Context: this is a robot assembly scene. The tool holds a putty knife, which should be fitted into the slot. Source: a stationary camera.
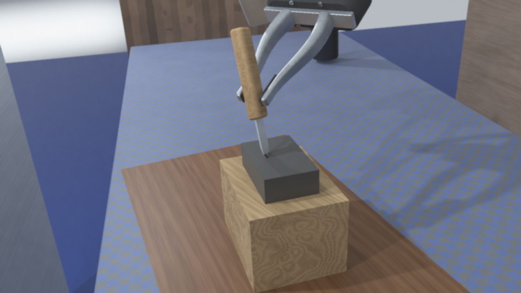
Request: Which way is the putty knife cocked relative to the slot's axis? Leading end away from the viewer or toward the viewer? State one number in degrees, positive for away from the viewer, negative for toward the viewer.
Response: -18
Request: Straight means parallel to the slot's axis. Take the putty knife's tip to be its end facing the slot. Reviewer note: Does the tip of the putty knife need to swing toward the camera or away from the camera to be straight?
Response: The tip needs to swing 18° away from the camera.
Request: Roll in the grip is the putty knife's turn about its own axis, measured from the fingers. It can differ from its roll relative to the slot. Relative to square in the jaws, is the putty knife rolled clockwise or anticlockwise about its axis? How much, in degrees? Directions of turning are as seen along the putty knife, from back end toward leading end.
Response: Hard to tell from this view: somewhere between 7 degrees clockwise and 21 degrees anticlockwise. I'd look again from closer, or from another side.
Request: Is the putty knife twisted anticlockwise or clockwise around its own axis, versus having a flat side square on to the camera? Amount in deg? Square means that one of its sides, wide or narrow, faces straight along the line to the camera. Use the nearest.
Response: Hard to tell from this view: probably between 41 degrees clockwise and 13 degrees clockwise. I'd look again from closer, or from another side.
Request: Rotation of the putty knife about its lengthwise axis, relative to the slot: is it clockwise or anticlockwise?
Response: clockwise
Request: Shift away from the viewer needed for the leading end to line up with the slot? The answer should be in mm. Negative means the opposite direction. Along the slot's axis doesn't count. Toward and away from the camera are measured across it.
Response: +2.1
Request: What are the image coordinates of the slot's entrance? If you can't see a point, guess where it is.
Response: [265, 154]
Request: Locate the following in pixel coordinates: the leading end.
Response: [266, 153]
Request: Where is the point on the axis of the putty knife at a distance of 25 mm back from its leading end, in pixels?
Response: [260, 127]
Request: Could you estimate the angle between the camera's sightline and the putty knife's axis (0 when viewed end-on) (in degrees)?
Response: 82 degrees
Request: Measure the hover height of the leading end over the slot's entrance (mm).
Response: 1.6 mm
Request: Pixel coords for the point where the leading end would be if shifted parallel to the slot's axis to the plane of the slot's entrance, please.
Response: [266, 154]
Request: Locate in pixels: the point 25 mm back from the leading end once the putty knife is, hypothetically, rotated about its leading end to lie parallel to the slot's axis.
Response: [264, 129]
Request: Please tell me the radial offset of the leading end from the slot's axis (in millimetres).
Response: 2.2 mm
